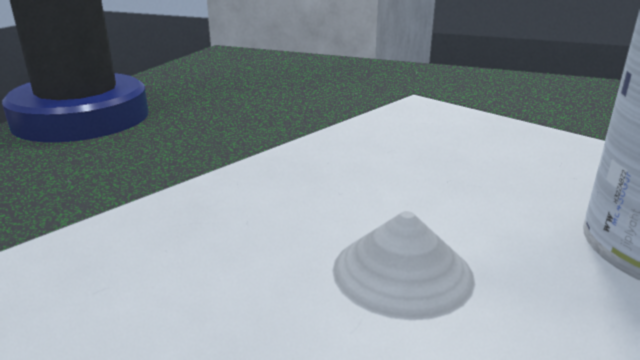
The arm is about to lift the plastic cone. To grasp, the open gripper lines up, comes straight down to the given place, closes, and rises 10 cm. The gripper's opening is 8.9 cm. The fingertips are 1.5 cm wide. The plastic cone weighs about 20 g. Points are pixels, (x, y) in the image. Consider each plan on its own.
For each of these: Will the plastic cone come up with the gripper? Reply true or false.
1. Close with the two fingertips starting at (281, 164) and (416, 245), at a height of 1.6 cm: false
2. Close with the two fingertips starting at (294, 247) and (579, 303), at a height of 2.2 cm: false
